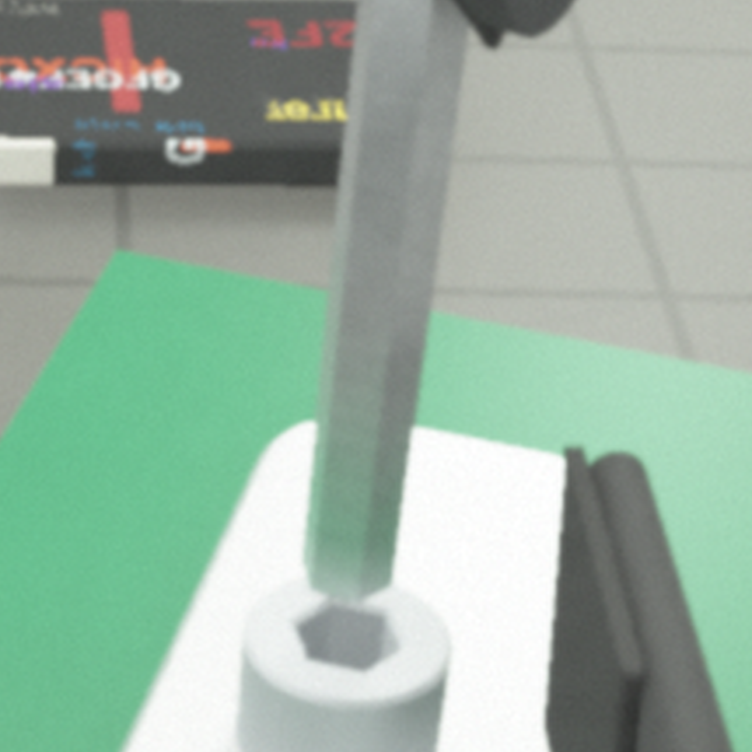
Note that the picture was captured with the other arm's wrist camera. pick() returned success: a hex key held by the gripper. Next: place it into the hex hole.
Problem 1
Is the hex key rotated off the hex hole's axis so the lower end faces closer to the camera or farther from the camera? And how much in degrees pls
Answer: 1° farther
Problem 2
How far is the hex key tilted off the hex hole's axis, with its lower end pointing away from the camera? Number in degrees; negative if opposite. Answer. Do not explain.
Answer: +1
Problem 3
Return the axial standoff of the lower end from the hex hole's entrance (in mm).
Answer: 3.1
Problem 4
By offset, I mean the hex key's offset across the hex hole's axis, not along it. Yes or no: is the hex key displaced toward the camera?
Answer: No
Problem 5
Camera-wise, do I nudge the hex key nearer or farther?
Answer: nearer
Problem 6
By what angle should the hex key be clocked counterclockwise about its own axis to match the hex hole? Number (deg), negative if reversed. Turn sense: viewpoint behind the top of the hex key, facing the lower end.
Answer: +4
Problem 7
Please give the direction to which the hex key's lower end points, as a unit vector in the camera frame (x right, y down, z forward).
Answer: [-0.06, 0.76, 0.65]
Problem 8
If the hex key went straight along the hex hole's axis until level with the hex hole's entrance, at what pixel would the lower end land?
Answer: (341, 615)
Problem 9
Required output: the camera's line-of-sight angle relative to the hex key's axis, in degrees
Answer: 52
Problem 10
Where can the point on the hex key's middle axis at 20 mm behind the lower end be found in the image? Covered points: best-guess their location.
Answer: (378, 306)
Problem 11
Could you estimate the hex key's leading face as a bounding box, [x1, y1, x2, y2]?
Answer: [300, 548, 391, 606]
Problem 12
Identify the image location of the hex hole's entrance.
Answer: (348, 633)
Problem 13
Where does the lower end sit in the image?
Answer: (346, 577)
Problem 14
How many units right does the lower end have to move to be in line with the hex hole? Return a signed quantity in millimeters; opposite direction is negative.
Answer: +0.5
